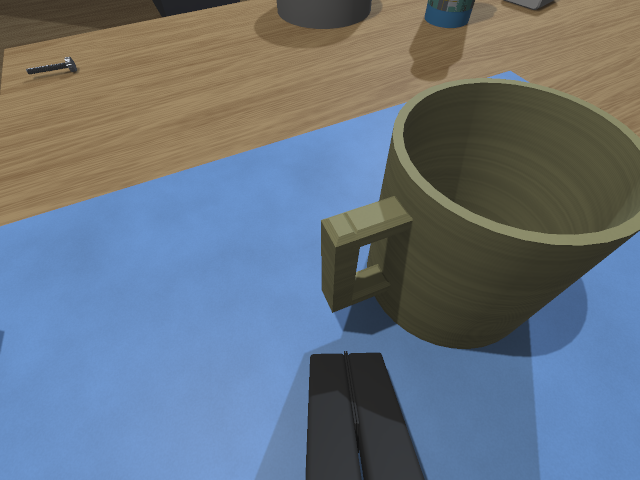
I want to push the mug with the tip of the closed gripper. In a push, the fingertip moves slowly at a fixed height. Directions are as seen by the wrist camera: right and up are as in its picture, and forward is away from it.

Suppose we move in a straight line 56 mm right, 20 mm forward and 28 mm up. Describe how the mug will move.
It slides, and turns counterclockwise by about 30° (seen from above).

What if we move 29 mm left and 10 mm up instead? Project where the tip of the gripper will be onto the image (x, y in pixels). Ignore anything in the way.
(275, 337)

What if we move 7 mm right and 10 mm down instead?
(362, 386)

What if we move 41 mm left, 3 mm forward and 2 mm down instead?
(248, 364)
